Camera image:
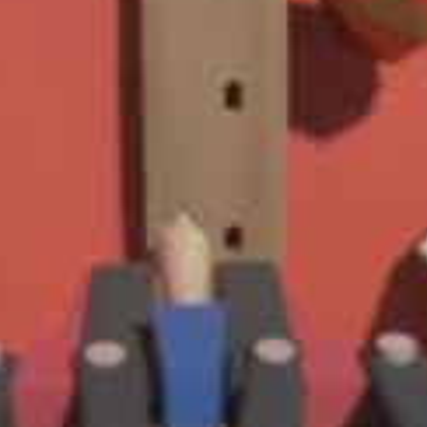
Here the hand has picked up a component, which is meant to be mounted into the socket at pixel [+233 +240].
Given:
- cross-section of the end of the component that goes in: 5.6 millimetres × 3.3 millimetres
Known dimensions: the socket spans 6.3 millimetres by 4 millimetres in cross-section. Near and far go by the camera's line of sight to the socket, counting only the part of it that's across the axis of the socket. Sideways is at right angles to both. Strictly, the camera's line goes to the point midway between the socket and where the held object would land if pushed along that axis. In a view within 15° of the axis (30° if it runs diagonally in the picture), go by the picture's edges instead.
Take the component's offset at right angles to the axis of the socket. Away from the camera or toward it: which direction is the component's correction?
Away from the camera.
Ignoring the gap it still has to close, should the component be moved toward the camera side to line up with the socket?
No
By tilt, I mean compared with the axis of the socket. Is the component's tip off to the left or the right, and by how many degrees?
The right, 6.1°
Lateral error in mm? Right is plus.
-7.7 mm
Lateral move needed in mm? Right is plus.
7.7 mm
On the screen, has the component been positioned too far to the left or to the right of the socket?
It has been positioned too far to the left.
